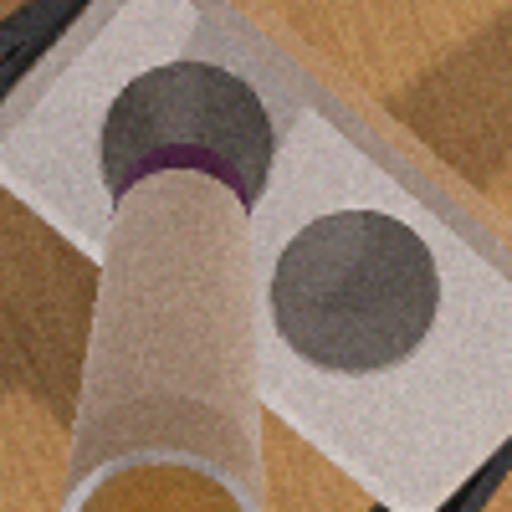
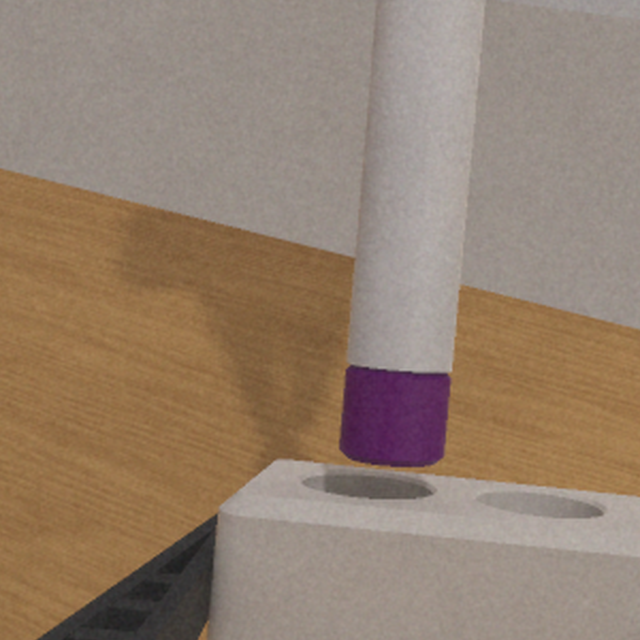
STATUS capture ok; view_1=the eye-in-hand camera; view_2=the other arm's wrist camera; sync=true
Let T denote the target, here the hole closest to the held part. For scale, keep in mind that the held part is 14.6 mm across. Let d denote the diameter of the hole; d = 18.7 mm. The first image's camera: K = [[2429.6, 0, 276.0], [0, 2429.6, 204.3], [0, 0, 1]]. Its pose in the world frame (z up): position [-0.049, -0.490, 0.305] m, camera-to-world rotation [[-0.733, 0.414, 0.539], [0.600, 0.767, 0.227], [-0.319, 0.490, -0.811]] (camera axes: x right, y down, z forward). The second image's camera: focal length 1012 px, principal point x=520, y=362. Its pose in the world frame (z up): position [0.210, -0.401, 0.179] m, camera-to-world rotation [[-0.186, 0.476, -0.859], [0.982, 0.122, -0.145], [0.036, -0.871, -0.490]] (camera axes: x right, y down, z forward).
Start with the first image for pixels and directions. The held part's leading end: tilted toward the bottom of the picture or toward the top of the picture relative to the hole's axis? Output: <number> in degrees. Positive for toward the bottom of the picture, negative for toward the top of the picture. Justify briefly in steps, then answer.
Leading end at x=182, y=207
50 mm back along its center line: x=173, y=347
If it were straight, that would be at x=179, y=357
The difference has a component of 9.6 px toward the top of the picture
At about 10.92 px/mm, that's 9.6 / 10.92 = 0.9 mm
Its rear end leans asin(0.9 / 50) = 1° that way, so its leading end points toward the bottom of the picture
=> +1
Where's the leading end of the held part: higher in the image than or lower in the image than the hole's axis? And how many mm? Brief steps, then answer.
Leading end at x=182, y=207, hole at x=187, y=147
Gap along the axis ≈ 4.7 mm
Pushed straight in, it lands at x=182, y=196
Its miss has a component of 49.0 px toward the bottom of the picture
Scale that way ≈ 8.93 px/mm
Offset = 49.0 / 8.93 = 5.5 mm
=> Lower, 5.5 mm
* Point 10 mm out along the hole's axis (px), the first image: x=187, y=169
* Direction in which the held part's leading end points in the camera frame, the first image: [-0.02, -0.24, 0.97]
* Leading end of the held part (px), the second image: x=391, y=458
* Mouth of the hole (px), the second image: x=368, y=483
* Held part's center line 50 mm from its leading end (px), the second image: x=422, y=95
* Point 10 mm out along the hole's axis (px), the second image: x=375, y=414
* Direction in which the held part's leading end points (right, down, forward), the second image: [-0.09, 0.99, 0.06]
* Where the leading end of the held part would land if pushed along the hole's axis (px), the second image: x=387, y=492
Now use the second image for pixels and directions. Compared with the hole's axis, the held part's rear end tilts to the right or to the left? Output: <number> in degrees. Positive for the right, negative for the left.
-1
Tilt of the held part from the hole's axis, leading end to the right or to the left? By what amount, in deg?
Right, 1°
